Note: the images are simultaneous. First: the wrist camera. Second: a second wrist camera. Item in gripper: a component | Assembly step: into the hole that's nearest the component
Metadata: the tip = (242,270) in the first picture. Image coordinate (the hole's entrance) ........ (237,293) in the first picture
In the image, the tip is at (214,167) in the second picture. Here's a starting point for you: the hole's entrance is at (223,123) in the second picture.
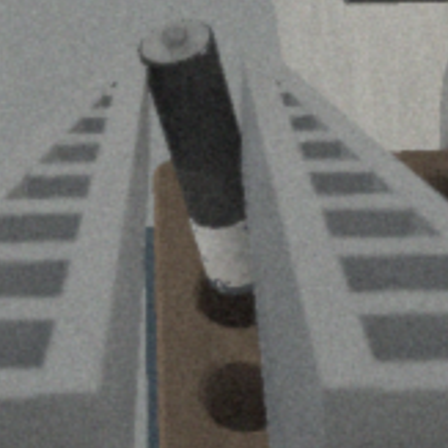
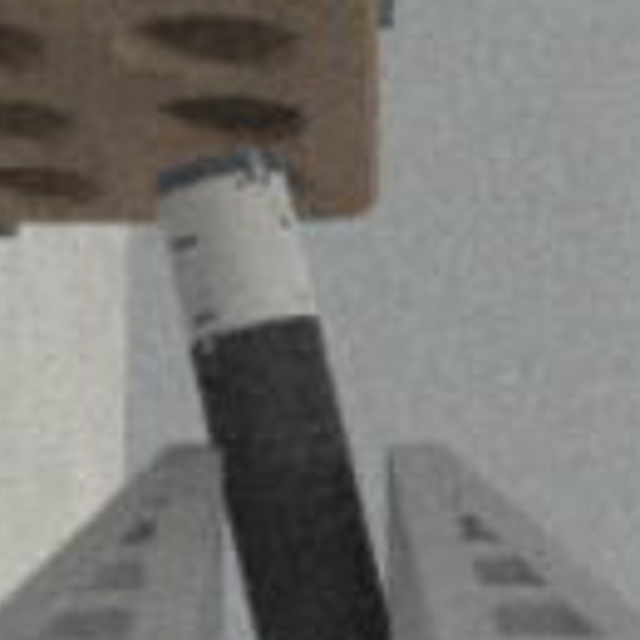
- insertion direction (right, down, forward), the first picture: [-0.02, 0.81, 0.59]
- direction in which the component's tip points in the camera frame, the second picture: [-0.23, -0.96, 0.16]
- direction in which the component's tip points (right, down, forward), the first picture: [0.20, 0.82, 0.53]
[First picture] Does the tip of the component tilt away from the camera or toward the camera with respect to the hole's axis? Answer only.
toward
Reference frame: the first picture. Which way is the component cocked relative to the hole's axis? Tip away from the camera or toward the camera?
toward
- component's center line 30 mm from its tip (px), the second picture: (300,534)
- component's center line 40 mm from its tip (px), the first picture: (181,63)
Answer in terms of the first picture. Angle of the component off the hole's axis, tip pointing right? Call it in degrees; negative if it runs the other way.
13
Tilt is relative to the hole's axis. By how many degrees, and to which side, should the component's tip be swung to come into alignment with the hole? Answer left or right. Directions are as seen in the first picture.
13 degrees, left
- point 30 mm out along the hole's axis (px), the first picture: (241,149)
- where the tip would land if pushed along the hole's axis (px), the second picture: (214,130)
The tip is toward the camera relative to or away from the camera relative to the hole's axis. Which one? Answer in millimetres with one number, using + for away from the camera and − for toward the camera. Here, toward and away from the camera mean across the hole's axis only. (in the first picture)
1.9
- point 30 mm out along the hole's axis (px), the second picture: (223,498)
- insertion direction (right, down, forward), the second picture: [-0.02, -0.97, 0.23]
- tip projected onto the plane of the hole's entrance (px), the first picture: (241,284)
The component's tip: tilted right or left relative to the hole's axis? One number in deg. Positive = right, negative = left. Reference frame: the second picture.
-13
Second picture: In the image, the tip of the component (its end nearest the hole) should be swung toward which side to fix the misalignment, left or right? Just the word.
right
